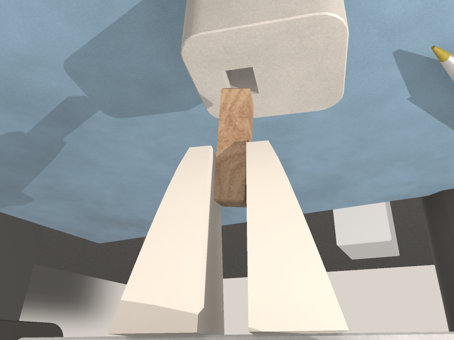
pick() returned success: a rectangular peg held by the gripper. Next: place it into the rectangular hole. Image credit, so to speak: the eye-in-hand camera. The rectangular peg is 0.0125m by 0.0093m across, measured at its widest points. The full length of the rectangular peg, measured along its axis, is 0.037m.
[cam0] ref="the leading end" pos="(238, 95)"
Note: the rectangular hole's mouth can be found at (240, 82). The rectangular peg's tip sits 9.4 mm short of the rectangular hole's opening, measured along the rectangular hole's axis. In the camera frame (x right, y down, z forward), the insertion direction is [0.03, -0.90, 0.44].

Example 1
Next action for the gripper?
Tilt the rectangular peg's rear end 2 degrees right and 13 degrees to the near side, pivoting on its leading end. Twist it 5 degrees counterclockwise, as seen from its rear end. Shift the rectangular peg 1 mm right and 4 mm to the far side. Then guide it straight in.
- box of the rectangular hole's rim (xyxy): [220, 66, 259, 97]
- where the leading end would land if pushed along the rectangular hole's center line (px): (238, 74)
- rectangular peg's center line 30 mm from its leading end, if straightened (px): (236, 176)
